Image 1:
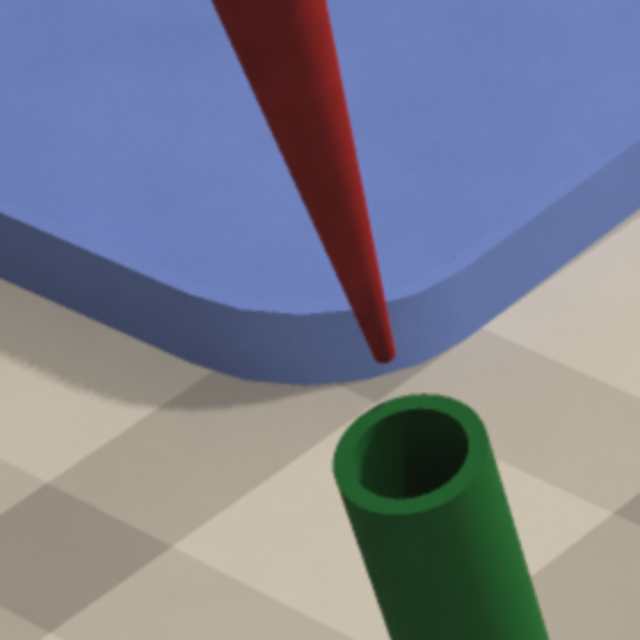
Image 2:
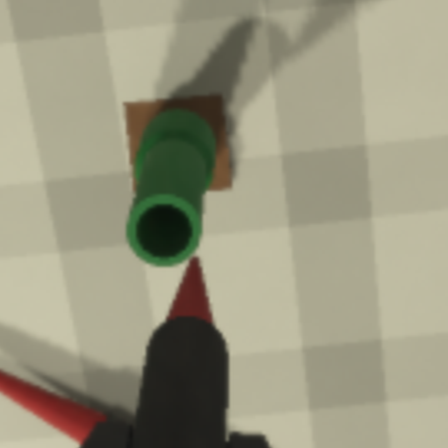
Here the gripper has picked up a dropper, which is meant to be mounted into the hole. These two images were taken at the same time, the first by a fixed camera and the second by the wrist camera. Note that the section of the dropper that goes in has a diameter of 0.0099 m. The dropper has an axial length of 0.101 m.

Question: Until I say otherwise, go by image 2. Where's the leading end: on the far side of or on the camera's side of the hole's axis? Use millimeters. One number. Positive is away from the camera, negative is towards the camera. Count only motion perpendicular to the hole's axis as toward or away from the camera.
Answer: 3.4
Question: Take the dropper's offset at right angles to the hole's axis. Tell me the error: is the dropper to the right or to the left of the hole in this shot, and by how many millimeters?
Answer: To the right, 6.3 millimeters
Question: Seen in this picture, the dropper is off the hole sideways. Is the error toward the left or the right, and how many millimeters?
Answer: Toward the right, 6.3 mm
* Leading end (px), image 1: (385, 355)
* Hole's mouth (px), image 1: (410, 453)
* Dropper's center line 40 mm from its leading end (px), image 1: (279, 27)
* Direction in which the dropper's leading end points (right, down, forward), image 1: [0.21, 0.66, 0.72]
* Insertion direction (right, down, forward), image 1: [0.21, 0.66, 0.72]
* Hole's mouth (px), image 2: (163, 231)
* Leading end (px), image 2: (194, 260)
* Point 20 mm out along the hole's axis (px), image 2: (159, 260)
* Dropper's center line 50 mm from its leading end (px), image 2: (187, 352)
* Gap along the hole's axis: 5.4 mm
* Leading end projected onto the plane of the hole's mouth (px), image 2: (195, 252)
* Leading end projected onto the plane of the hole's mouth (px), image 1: (398, 396)
